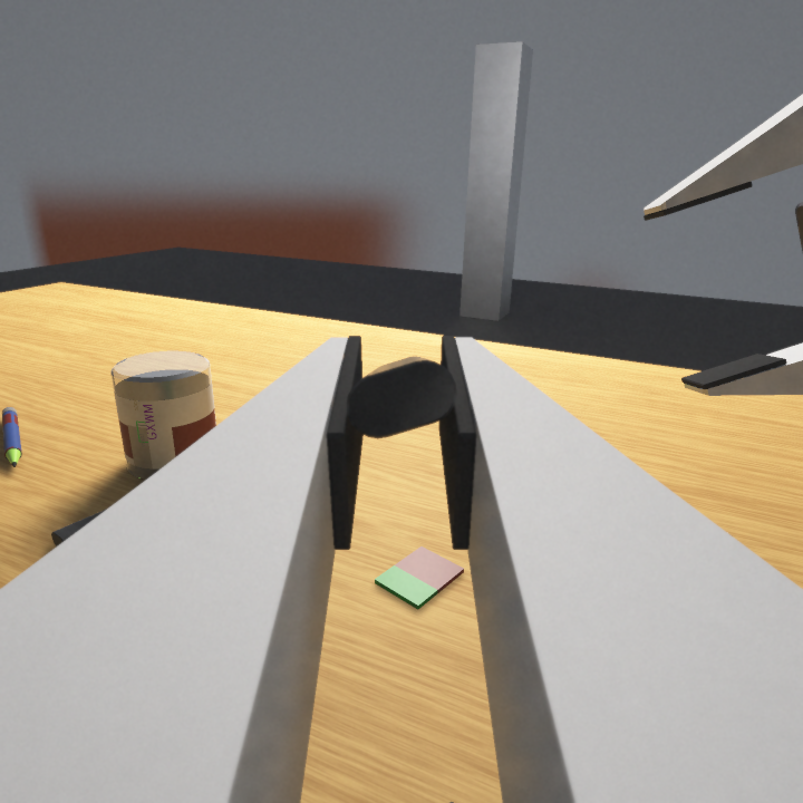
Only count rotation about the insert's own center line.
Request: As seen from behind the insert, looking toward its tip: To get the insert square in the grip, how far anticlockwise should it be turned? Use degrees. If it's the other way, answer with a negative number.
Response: -17

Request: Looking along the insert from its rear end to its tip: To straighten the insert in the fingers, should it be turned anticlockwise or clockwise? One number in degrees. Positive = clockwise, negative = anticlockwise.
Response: 17
